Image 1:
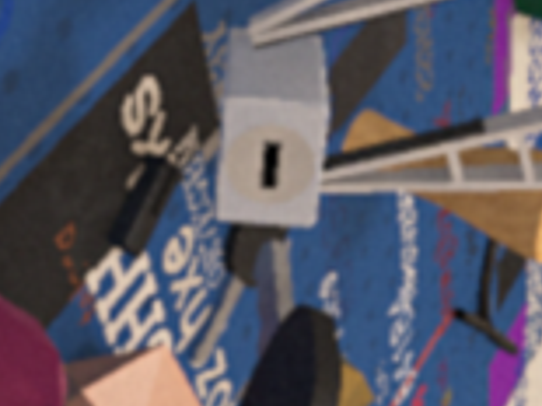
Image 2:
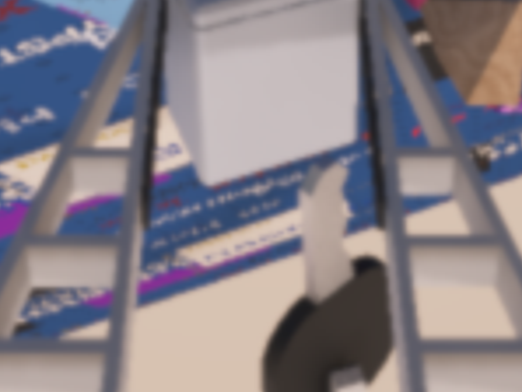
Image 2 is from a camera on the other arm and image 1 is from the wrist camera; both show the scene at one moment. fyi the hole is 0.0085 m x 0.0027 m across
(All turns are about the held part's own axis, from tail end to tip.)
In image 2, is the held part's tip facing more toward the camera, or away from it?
Toward
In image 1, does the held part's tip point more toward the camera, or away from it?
Away
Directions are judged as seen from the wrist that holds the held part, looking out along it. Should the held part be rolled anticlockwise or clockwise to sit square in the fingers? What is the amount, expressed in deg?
25 deg anticlockwise
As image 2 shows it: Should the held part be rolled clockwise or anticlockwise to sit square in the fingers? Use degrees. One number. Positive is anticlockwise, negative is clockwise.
-25
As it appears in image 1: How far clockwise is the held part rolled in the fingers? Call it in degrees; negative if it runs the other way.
25
